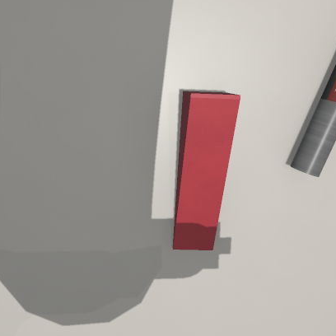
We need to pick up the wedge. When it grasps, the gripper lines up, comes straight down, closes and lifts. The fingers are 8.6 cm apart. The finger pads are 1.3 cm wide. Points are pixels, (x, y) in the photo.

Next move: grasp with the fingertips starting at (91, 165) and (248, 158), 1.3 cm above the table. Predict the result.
It's held firmly, and lifts cleanly.
